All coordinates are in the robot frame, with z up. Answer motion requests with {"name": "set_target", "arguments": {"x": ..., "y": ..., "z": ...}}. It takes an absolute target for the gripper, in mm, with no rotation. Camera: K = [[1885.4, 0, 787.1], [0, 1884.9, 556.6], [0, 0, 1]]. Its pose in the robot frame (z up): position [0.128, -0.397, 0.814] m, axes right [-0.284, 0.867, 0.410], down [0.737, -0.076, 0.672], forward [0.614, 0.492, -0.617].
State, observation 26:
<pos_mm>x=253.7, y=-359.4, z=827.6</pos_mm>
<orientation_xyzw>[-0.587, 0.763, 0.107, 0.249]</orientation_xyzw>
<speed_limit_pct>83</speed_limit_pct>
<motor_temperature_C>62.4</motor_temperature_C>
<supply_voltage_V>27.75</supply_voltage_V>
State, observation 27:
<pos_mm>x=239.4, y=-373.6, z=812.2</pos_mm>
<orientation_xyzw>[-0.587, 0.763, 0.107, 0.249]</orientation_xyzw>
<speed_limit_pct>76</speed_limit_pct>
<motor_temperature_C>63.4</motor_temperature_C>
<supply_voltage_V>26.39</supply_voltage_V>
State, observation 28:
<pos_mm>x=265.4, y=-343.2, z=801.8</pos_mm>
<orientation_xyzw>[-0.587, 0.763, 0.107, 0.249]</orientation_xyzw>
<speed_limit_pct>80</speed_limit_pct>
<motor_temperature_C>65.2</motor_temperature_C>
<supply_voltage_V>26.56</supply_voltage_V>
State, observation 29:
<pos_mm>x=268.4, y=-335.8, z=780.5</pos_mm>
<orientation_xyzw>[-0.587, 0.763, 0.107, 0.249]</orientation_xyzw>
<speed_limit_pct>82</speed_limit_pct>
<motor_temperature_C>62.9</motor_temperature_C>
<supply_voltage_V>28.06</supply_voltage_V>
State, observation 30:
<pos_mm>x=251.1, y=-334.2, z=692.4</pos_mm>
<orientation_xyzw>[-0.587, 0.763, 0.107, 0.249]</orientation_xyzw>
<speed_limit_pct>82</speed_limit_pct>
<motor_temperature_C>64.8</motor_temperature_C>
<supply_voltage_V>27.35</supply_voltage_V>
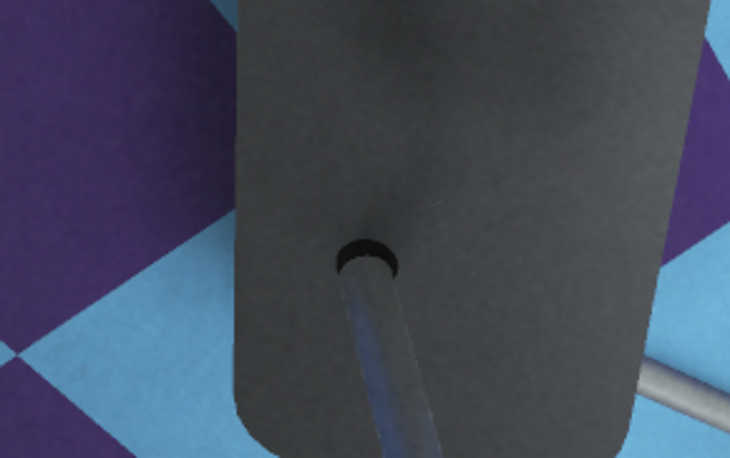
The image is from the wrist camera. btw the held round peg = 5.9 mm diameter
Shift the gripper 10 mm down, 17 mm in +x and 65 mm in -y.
{"name": "set_target", "arguments": {"x": 268.1, "y": -399.2, "z": 682.4}}

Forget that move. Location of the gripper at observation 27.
x=239.4, y=-373.6, z=812.2

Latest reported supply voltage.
27.35 V
